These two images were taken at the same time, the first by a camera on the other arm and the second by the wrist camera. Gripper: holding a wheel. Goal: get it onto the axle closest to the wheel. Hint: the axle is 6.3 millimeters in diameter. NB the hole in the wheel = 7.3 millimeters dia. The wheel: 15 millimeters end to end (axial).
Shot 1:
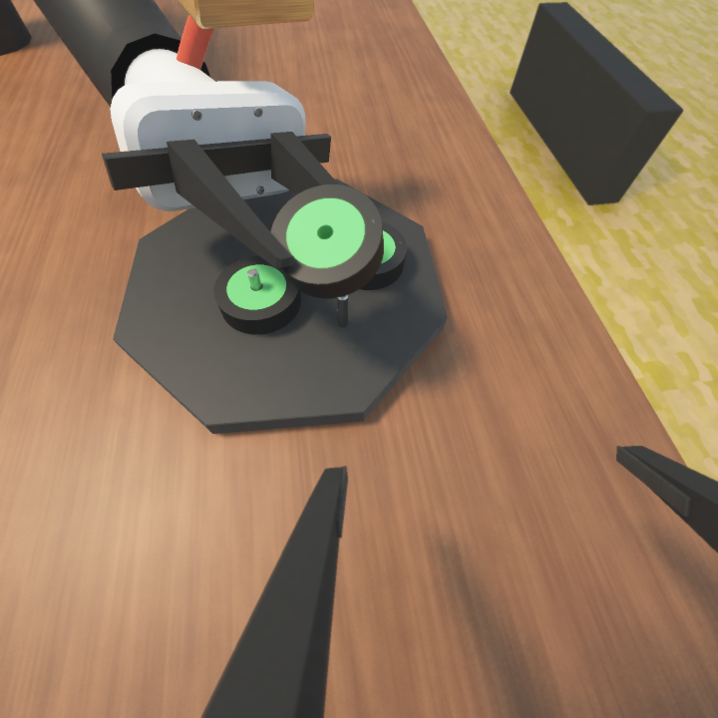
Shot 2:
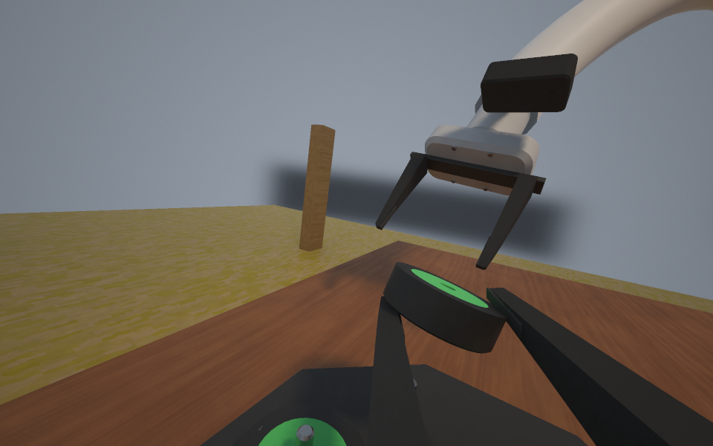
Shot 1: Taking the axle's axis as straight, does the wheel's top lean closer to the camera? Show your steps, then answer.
If it were straight, the wheel would be seen about 46° from end-on
It's seen about 33° from end-on
Its top leans 46 - 33 = 13° closer to the camera, so its leading end points farther from the camera
Answer: yes
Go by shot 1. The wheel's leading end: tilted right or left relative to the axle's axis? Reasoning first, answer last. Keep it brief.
Leading end at (331, 251)
10 mm back along its center line: (327, 239)
If it were straight, that would be at (331, 234)
The difference has a component of 3.7 px left
At about 2.22 px/mm, that's 3.7 / 2.22 = 1.7 mm
Its top leans asin(1.7 / 10) = 10° that way, so its leading end points right
Answer: right
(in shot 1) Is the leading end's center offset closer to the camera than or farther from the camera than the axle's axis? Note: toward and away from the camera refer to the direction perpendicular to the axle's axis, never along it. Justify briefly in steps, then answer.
Shot 1: leading end at (331, 251), axle at (342, 294)
Shot 2: leading end at (433, 317), axle at (410, 380)
Let g be the gap along the axis, d the offset away from shot 1's camera, and s the offset to the right in shot 1
s ≈ -4.8 mm
In shot 1 it looks 20.4 mm out along the axis: 0.64 g + 0.77 d + 0.01 s = 20.4
In shot 2 it looks 26.8 mm out along the axis: 0.8 g - 0.57 d + 0.18 s = 26.8
Solving: g = 33.6 mm, d = -1.4 mm
Answer: closer
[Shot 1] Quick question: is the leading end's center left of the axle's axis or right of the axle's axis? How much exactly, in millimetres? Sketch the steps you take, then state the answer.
Leading end at (331, 251), axle at (342, 294)
Gap along the axis ≈ 33.6 mm
Pushed straight on, it lands at (333, 296)
Its miss has a component of 8.7 px left
Scale that way ≈ 1.82 px/mm
Offset = 8.7 / 1.82 = 4.8 mm
Answer: 4.8 mm left
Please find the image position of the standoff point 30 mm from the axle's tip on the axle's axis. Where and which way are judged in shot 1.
(342, 254)
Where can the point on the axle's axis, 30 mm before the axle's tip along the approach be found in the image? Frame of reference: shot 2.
(421, 322)
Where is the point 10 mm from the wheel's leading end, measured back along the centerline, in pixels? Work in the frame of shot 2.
(443, 297)
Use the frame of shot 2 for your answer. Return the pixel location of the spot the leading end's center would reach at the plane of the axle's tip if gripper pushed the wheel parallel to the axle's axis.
(421, 384)
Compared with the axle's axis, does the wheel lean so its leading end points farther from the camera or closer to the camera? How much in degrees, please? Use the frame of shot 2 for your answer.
11° closer
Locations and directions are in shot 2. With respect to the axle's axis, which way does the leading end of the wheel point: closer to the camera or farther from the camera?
closer
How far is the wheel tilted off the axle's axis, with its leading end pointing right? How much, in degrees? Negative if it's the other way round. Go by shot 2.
-13
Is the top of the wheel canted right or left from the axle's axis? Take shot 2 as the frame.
right
